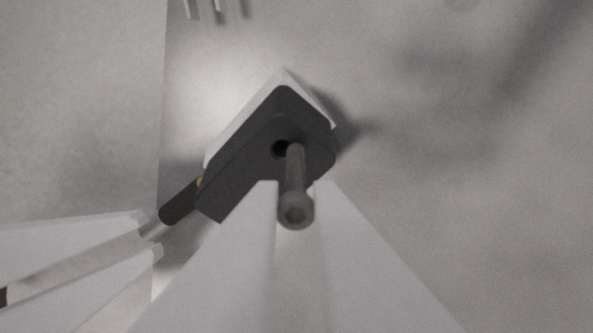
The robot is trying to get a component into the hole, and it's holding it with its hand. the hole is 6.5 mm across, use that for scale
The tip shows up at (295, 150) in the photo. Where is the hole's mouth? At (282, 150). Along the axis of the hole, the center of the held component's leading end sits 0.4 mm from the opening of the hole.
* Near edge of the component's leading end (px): (296, 142)
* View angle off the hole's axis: 30°
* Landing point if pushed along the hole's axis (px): (295, 150)
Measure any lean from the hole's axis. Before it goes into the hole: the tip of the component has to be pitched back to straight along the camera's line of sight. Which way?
Toward the lens
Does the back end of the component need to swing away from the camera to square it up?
Yes
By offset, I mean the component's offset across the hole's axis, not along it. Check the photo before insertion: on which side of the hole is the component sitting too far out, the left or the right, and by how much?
The right, 4 mm
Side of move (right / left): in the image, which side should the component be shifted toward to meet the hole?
Left
